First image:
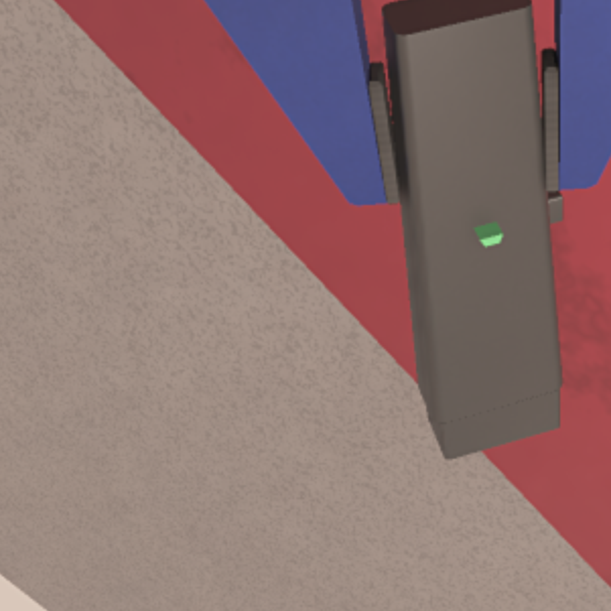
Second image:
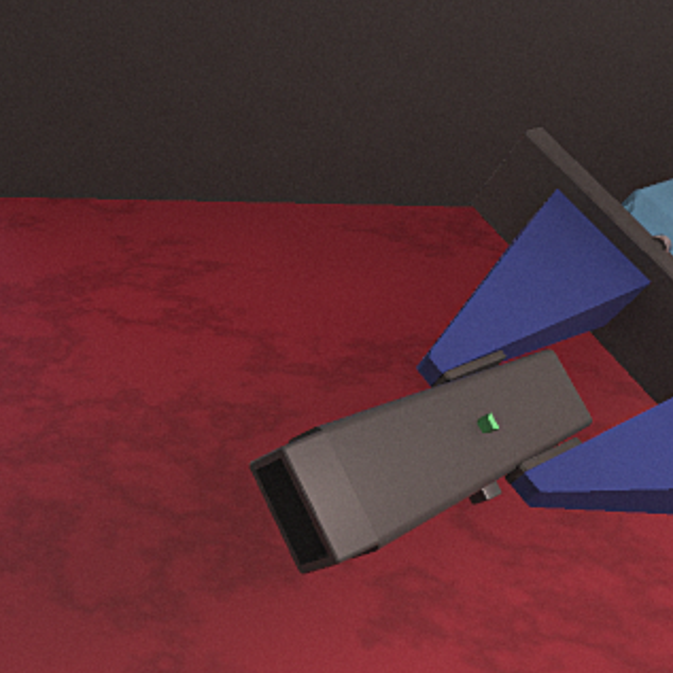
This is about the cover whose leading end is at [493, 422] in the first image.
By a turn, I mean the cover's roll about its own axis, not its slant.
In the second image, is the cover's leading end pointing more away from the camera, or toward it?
Toward
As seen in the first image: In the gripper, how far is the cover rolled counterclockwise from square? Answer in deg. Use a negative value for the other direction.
15.8
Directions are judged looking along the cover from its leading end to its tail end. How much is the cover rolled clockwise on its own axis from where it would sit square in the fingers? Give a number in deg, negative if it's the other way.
15.8
